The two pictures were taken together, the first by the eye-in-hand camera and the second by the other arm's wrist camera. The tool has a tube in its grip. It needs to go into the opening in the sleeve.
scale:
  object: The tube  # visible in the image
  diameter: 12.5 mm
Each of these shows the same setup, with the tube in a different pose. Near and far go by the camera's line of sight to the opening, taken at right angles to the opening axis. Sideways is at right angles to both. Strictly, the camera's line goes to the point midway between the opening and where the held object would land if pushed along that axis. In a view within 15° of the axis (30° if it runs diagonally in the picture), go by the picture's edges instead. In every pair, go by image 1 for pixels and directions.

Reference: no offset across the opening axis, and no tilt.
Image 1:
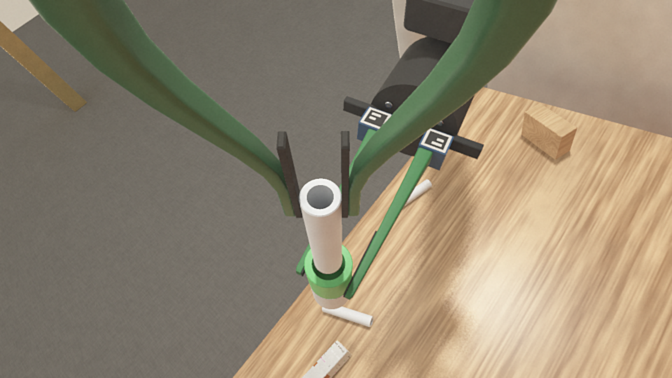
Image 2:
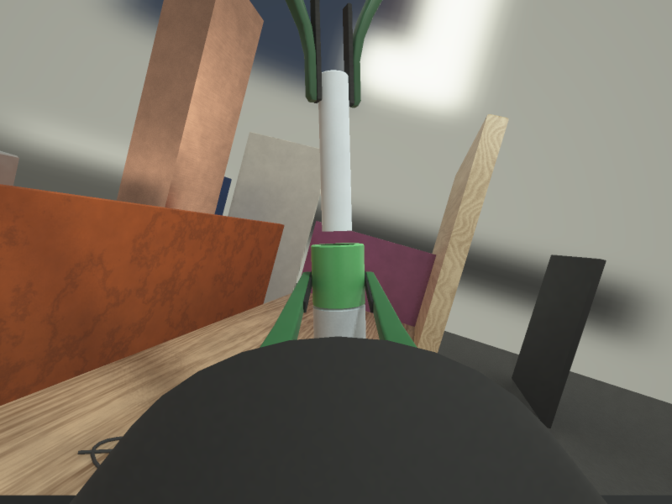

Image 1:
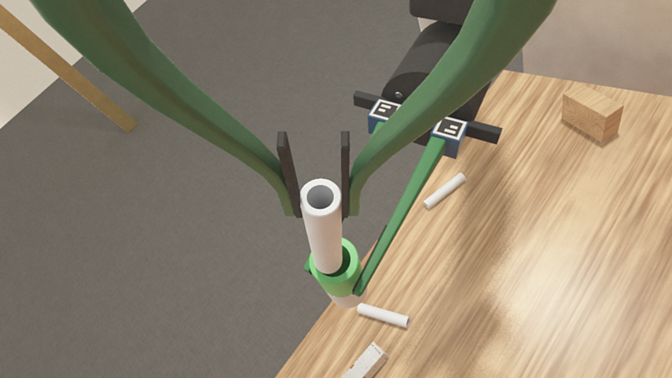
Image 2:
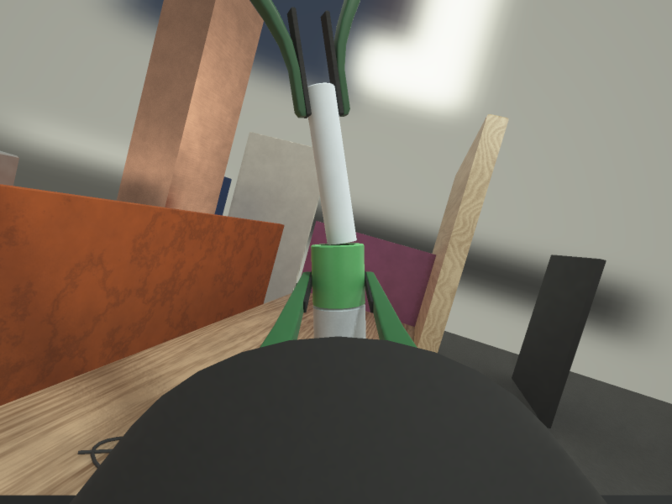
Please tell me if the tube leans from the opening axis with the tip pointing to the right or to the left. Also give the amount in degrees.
Left, 6°

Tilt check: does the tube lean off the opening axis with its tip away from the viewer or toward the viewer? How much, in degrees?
Away, 4°
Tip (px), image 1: [328, 259]
